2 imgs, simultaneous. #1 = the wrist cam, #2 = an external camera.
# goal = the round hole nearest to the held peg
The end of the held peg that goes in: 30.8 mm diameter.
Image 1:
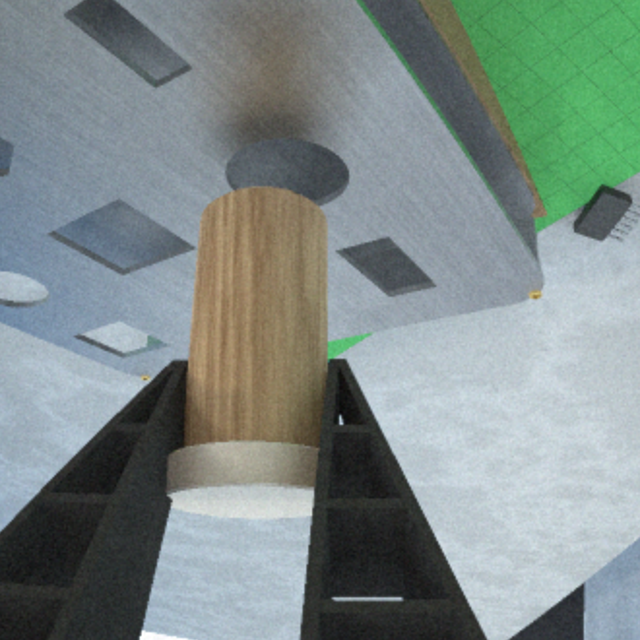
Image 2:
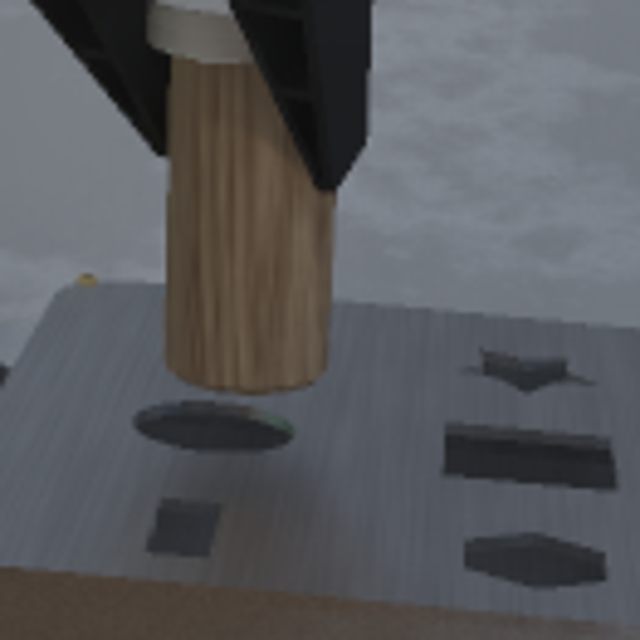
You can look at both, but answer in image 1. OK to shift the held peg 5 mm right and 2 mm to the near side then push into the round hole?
Yes. It's already straight, so go ahead.
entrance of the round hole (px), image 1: (287, 176)
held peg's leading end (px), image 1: (264, 218)
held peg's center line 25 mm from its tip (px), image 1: (259, 310)
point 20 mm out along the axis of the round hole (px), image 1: (282, 245)
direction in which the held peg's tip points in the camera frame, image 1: [-0.03, -0.95, 0.31]
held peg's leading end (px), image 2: (245, 373)
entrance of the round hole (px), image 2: (214, 426)
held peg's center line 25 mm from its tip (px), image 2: (250, 242)
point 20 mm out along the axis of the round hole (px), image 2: (221, 324)
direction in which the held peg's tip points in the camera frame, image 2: [-0.05, 0.93, 0.37]
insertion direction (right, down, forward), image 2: [-0.09, 0.93, 0.36]
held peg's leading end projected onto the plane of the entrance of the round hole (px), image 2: (241, 431)
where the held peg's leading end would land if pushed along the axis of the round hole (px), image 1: (267, 180)
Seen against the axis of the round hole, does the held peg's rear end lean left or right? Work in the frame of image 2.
left
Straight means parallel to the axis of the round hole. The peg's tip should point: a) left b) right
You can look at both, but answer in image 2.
a
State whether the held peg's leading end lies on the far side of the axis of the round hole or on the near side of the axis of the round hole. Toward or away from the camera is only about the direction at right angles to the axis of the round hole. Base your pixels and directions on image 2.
near side
